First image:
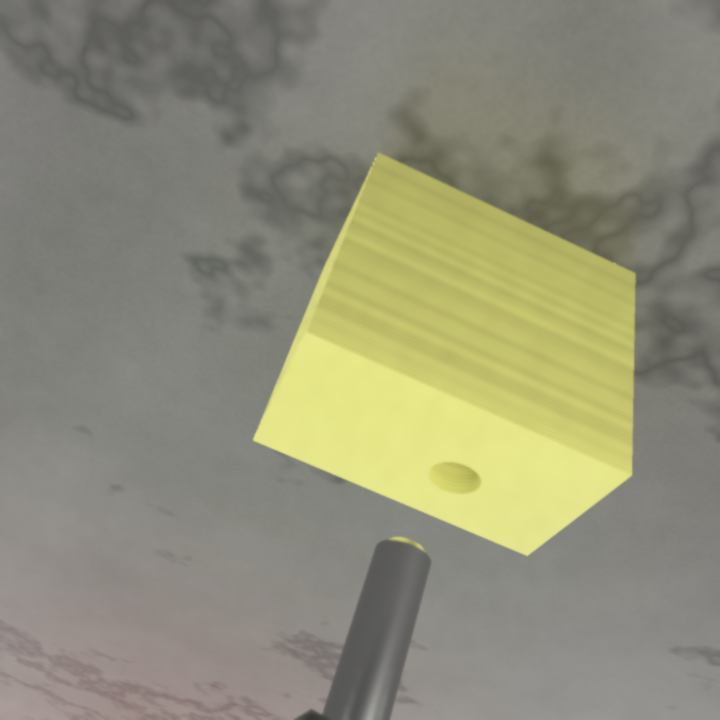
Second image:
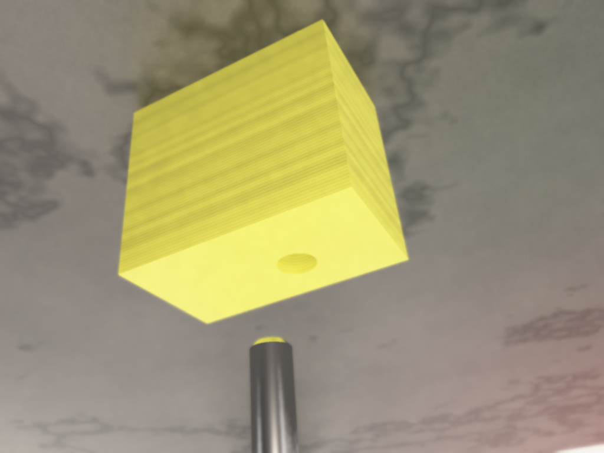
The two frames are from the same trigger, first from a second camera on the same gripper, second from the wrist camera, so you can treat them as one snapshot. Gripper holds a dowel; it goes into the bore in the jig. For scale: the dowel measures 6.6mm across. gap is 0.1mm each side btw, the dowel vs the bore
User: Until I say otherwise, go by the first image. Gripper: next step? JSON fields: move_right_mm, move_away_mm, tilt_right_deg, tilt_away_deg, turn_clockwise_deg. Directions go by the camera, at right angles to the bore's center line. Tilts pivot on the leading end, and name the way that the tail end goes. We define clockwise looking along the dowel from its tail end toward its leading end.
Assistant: {"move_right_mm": 4.0, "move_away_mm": 3.3, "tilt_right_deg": 3, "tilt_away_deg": -1, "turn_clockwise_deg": 0}
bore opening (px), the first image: (454, 478)
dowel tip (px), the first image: (405, 547)
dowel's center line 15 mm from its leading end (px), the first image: (368, 675)
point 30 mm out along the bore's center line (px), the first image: (408, 715)
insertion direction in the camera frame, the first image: [0.24, -0.72, 0.65]
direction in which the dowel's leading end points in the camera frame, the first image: [0.29, -0.72, 0.63]
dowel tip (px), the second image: (270, 342)
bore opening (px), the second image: (296, 263)
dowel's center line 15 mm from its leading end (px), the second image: (274, 445)
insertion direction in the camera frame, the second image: [-0.09, -0.83, 0.55]
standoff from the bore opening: 13.1 mm
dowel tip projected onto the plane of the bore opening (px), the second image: (265, 268)
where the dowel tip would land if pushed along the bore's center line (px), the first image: (426, 456)
